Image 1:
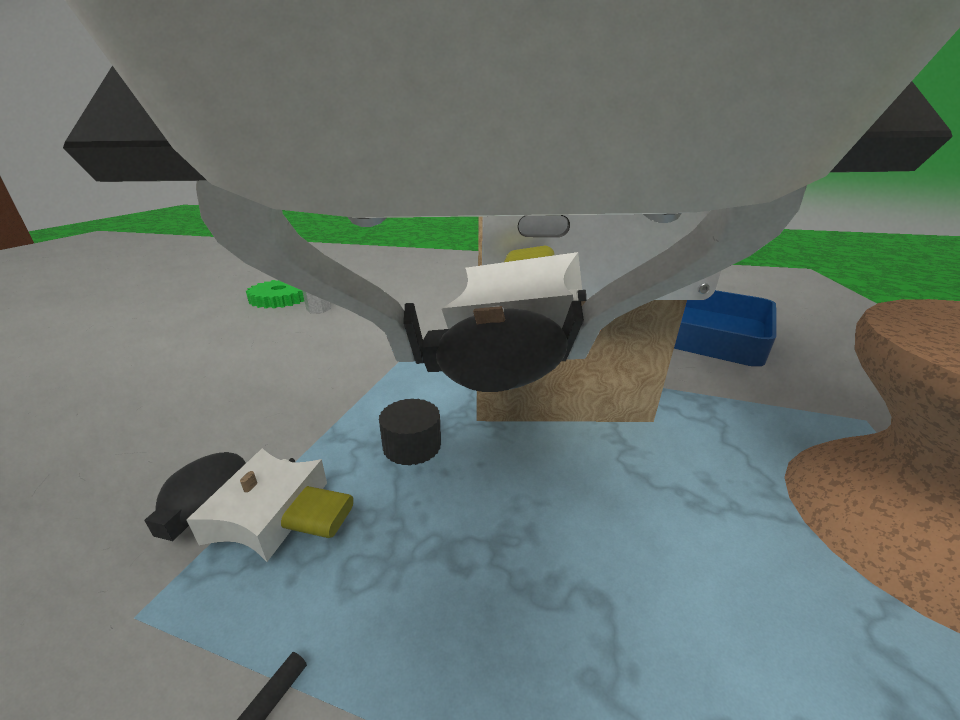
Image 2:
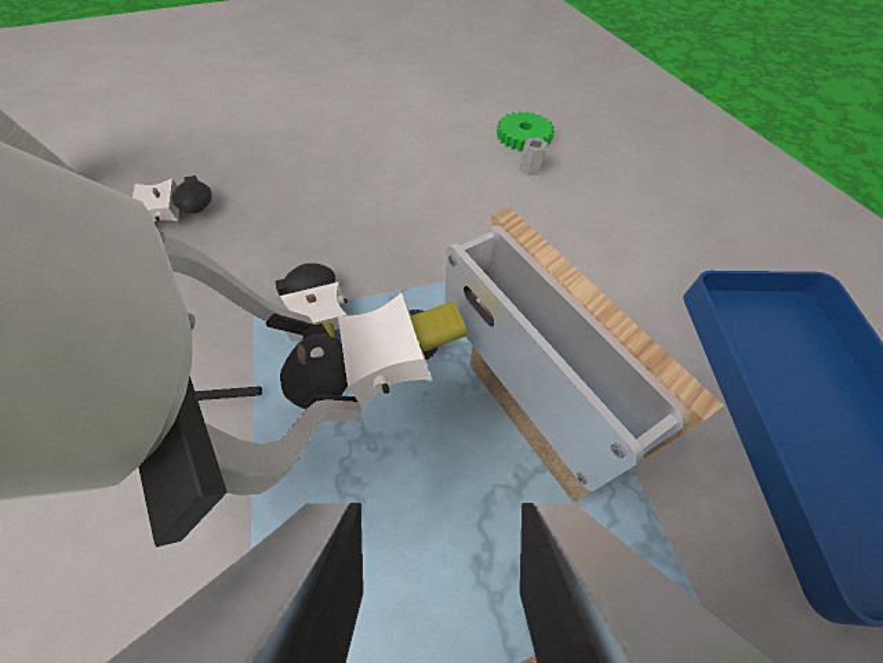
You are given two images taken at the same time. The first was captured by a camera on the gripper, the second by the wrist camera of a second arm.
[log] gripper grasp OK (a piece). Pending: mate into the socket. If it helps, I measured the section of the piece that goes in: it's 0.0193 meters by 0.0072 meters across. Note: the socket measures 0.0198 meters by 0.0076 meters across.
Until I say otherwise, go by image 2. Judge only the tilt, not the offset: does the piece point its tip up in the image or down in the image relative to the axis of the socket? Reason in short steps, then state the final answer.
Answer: Tip at (460, 317)
50 mm back along its center line: (347, 359)
If it were straight, that would be at (351, 374)
The difference has a component of 15.9 px up in the image
At about 2.52 px/mm, that's 15.9 / 2.52 = 6.3 mm
Its back end leans asin(6.3 / 50) = 7° that way, so its tip points down in the image
So: down

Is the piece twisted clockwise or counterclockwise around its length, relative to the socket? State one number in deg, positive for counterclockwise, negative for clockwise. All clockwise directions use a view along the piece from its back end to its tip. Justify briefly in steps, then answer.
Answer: Across its tip, its midline runs from (454, 304) to (467, 332)
Matched to the socket, that would run from (453, 300) to (468, 335)
So it's rolled about 14° counterclockwise
So: 14

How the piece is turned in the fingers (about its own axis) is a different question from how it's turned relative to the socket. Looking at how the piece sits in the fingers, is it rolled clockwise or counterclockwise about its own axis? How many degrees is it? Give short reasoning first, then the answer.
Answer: Across its tip, its midline runs from (454, 304) to (467, 332)
Square in the fingers, that would run from (453, 300) to (468, 335)
So it's rolled about 14° counterclockwise
So: 14° counterclockwise

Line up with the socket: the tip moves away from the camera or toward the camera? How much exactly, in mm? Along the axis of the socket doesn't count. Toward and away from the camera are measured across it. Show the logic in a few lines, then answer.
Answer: Image 2: tip at (460, 317), socket at (478, 306)
Image 1: tip at (530, 256), socket at (543, 226)
Let g be the gap along the axis, d the offset away from image 2's camera, and s the offset downward in image 2
s ≈ 0.8 mm
In image 2 it looks 8.7 mm out along the axis: 0.91 g + 0.4 d = 8.7
In image 1 it looks -11.0 mm across the axis (right is positive): -0.95 d + 0.31 s = -11.0
Solving: g = 4.4 mm, d = 11.8 mm
So: 11.8 mm toward

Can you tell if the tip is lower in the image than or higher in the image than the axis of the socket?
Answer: lower

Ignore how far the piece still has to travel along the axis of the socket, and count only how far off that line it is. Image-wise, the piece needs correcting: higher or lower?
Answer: Higher

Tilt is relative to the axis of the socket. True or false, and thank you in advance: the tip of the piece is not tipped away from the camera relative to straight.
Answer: True
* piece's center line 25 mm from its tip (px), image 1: (520, 285)
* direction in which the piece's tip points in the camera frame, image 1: [0.24, -0.62, 0.75]
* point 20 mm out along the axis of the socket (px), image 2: (435, 328)
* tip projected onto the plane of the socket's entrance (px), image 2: (469, 313)
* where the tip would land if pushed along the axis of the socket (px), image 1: (529, 253)

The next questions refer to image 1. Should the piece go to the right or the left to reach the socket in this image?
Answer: The right
